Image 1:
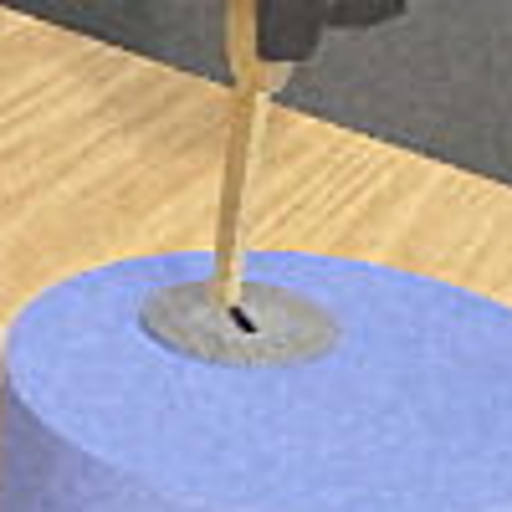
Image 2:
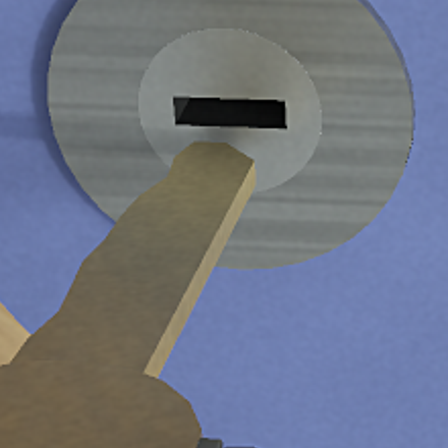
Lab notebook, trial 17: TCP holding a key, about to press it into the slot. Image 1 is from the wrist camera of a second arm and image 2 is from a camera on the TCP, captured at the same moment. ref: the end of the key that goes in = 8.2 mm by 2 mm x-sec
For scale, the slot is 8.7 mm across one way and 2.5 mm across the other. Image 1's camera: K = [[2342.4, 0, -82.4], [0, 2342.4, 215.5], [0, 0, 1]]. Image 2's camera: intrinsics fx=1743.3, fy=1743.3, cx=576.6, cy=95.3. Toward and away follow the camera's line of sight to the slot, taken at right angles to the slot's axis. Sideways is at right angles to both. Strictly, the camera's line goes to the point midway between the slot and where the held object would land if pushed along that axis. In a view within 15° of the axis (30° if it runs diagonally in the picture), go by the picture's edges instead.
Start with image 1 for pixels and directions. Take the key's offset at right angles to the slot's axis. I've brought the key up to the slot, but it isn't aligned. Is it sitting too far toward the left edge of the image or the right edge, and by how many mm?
The left edge, 3.1 mm
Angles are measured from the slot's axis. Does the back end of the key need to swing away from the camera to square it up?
No
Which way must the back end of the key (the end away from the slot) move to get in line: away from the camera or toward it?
Toward it
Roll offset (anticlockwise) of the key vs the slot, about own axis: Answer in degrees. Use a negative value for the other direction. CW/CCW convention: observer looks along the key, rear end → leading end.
0
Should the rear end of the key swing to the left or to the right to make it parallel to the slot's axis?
Left
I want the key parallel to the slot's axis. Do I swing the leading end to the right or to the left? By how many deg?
Right, 3°
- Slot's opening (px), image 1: (240, 319)
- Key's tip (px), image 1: (219, 306)
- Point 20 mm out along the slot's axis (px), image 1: (254, 190)
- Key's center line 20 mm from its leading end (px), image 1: (239, 176)
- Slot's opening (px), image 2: (230, 112)
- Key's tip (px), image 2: (210, 153)
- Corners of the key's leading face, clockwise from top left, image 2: (194, 141), (225, 142), (227, 166), (195, 164)
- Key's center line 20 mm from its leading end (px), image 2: (138, 278)
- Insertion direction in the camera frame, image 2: [0.03, -0.43, 0.90]
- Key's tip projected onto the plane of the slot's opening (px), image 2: (215, 144)
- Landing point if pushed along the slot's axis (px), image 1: (218, 316)
